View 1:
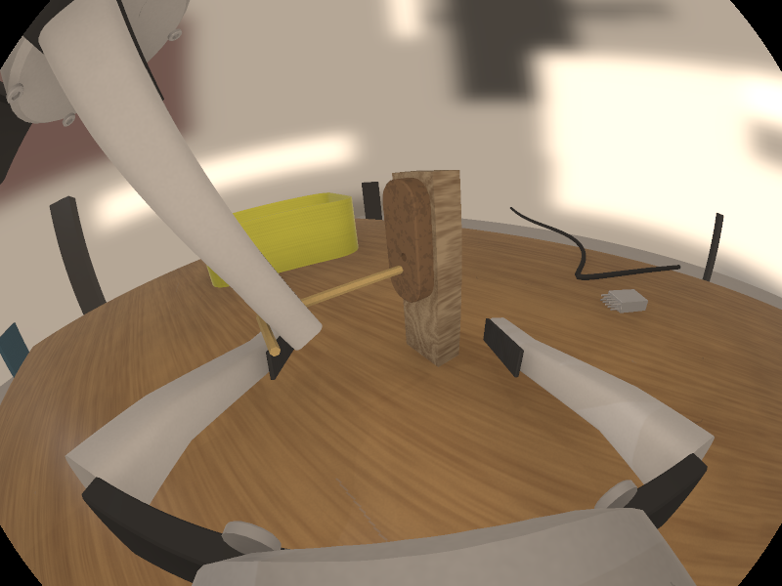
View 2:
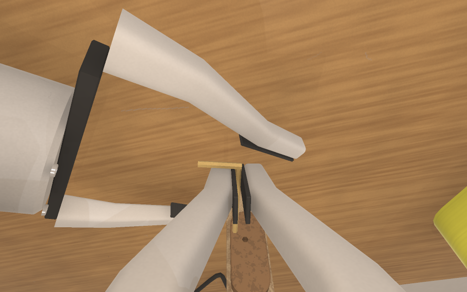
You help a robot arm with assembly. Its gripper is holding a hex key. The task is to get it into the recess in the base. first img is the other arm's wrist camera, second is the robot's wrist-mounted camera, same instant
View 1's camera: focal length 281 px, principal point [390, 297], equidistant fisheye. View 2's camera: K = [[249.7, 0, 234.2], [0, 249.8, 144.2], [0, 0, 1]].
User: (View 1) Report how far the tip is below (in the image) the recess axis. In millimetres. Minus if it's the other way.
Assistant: 4
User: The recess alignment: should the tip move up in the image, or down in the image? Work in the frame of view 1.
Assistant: Up
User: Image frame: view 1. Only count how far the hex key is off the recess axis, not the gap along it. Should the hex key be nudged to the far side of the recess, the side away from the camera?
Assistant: Yes
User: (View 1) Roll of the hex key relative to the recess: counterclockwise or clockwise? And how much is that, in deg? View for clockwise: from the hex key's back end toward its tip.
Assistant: Unclear from this view: somewhere between 23° clockwise and 25° counterclockwise. I'd look again from closer, or from another side.
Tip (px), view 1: [401, 269]
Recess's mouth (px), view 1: [403, 257]
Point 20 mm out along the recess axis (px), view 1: [358, 271]
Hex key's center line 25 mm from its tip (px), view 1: [339, 290]
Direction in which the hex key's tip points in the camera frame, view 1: [0.83, -0.32, 0.46]
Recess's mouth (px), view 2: [245, 239]
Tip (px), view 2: [234, 231]
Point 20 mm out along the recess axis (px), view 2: [247, 219]
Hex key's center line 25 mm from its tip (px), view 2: [236, 203]
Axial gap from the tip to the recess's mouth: 6 mm
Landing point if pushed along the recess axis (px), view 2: [234, 236]
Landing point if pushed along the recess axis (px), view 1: [413, 264]
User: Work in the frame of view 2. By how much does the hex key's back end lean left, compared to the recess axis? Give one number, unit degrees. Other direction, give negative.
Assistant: 0
